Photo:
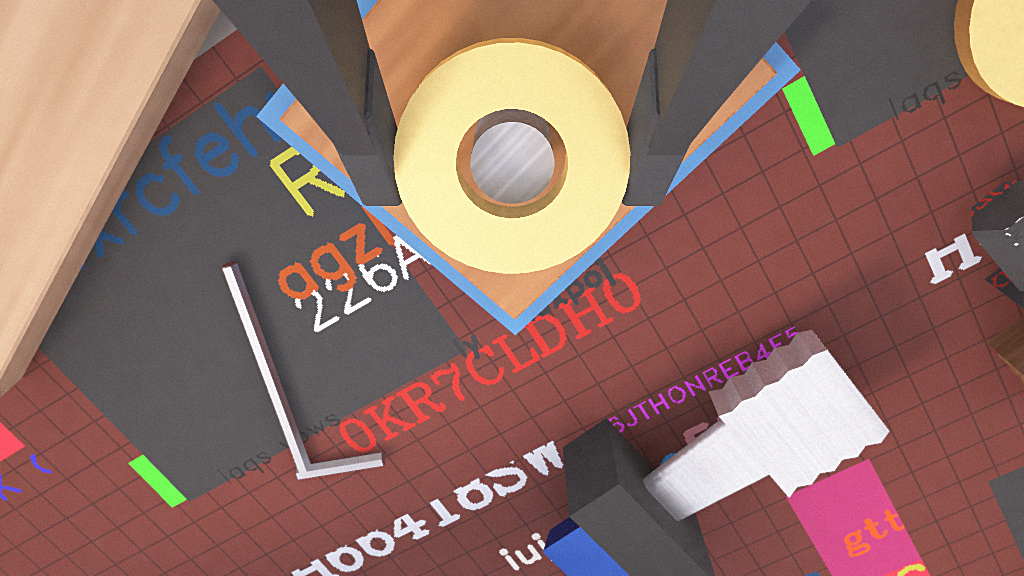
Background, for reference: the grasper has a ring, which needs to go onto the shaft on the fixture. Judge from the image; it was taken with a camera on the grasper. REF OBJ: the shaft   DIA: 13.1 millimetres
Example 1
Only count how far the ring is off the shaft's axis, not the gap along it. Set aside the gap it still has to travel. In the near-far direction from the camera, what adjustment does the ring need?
Move it farther from the camera.

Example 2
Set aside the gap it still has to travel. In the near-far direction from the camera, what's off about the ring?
It's too near the camera.
